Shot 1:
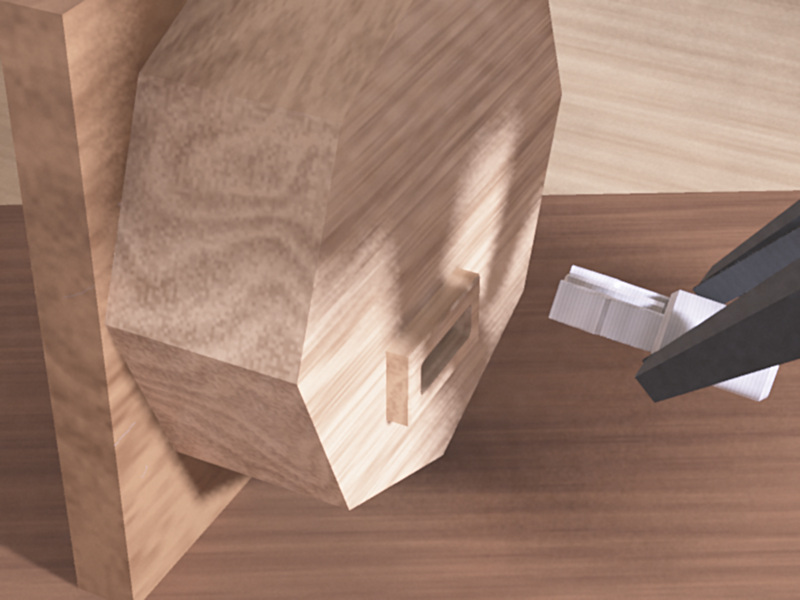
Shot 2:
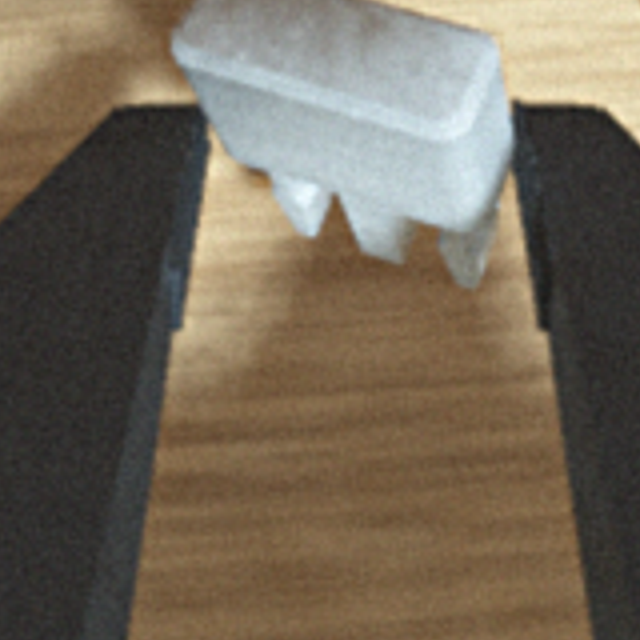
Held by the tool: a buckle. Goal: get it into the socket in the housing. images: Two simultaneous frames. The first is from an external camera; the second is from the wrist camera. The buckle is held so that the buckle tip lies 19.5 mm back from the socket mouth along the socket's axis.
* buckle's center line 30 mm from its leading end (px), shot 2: (339, 69)
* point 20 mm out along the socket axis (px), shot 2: (381, 37)
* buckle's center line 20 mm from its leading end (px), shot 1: (684, 332)
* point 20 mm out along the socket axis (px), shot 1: (558, 382)
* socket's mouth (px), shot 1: (446, 349)

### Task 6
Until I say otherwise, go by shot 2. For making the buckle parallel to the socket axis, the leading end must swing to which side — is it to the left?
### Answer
yes

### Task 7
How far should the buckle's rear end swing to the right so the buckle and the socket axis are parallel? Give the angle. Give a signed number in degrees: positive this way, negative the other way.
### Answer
9
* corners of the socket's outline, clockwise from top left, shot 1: (472, 302), (471, 334), (420, 398), (420, 364)
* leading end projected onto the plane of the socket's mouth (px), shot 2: (391, 273)

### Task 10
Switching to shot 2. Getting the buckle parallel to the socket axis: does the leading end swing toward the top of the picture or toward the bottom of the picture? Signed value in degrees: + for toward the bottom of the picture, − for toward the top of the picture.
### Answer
-10

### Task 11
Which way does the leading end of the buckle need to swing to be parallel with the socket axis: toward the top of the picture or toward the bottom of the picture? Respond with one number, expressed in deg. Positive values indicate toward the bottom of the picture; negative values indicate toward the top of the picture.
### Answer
-10
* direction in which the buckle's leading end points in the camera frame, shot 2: [0.15, 0.48, 0.86]

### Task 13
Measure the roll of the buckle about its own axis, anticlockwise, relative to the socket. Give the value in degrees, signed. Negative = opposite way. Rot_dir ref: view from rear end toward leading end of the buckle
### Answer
-25

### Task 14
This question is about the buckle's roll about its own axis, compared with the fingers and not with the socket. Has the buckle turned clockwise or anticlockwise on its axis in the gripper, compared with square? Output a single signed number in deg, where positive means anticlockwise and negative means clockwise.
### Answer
-22
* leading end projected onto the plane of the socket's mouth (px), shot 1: (448, 260)
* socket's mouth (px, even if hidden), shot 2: (378, 102)
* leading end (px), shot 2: (396, 229)
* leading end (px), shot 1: (561, 290)

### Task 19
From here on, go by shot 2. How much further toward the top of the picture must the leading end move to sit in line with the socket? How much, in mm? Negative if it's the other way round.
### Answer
17.6

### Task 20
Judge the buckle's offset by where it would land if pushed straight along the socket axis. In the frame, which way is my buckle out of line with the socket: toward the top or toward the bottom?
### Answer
bottom

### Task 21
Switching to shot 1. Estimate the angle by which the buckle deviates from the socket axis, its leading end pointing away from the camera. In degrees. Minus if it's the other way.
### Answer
-13
